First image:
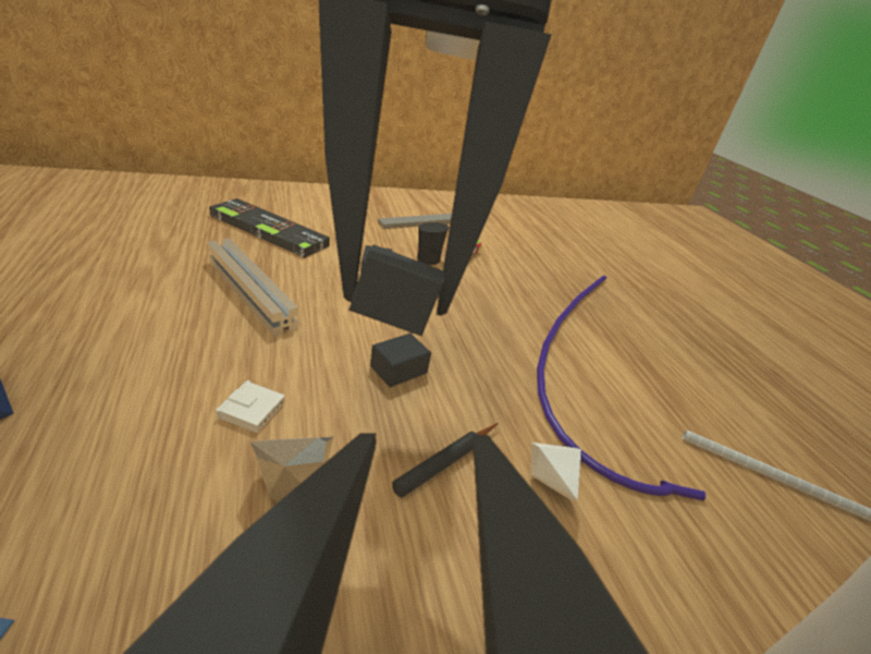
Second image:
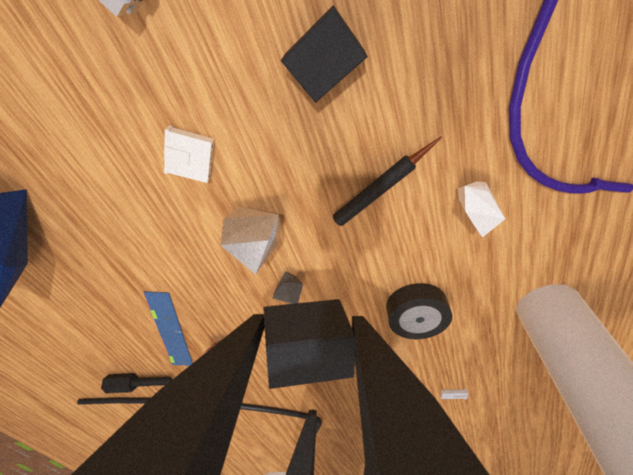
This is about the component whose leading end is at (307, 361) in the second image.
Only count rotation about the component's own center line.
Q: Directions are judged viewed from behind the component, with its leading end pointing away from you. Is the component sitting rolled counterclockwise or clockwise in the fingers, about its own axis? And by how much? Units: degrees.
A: Counterclockwise, 12°
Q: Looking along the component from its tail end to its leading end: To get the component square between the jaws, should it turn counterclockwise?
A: No
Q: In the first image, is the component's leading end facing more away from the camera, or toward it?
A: Toward
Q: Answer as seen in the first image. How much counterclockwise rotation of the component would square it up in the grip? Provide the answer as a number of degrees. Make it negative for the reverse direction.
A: 12
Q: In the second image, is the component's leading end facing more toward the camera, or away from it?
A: Away
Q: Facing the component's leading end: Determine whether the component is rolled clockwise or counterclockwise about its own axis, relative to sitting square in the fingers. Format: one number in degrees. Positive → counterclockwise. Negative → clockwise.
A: -12
